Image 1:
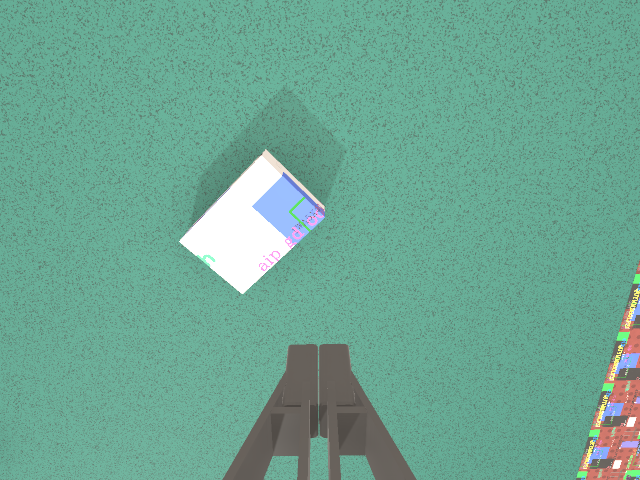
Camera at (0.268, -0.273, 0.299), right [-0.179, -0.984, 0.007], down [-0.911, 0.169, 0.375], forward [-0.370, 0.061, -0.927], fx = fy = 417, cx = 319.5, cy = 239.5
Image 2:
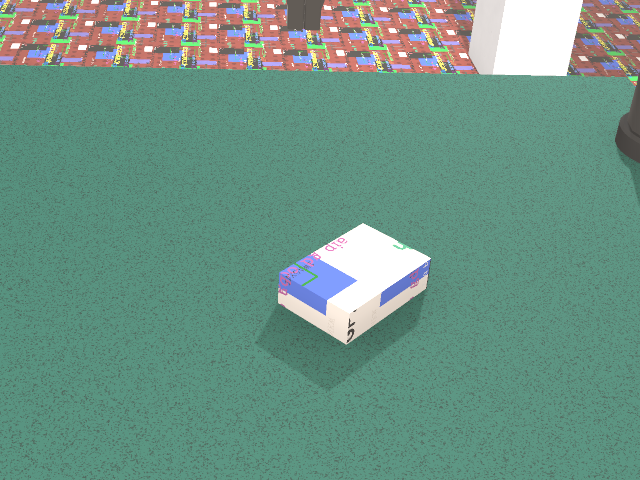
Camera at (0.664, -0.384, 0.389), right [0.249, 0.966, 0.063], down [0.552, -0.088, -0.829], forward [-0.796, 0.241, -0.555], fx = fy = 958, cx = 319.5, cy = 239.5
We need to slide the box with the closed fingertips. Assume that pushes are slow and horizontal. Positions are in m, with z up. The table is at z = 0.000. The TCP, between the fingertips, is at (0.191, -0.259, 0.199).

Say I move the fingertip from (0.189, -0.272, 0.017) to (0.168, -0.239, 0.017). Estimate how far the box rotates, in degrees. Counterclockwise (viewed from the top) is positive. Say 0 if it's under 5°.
-17
